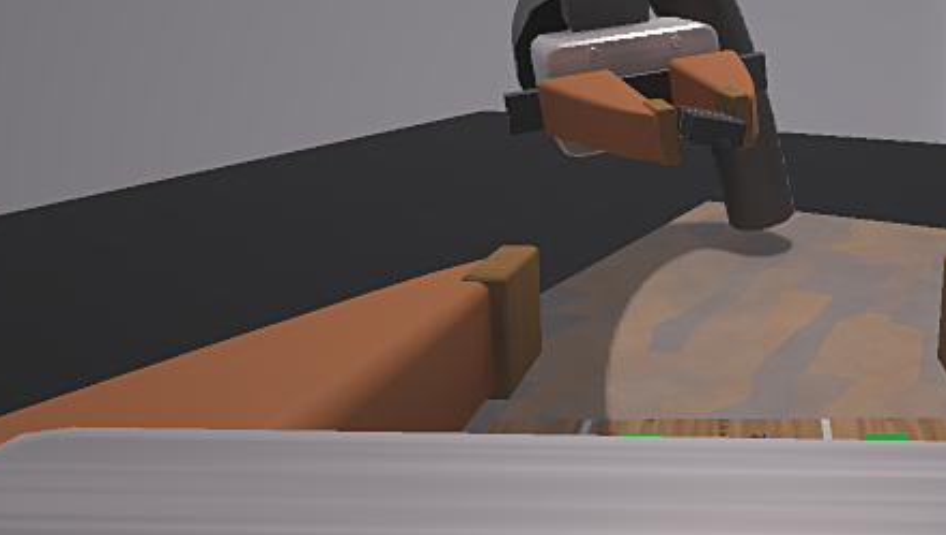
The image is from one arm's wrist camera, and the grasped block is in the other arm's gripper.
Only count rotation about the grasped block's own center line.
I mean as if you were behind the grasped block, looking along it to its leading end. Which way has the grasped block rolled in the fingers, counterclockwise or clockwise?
Counterclockwise
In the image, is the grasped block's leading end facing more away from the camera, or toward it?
Toward
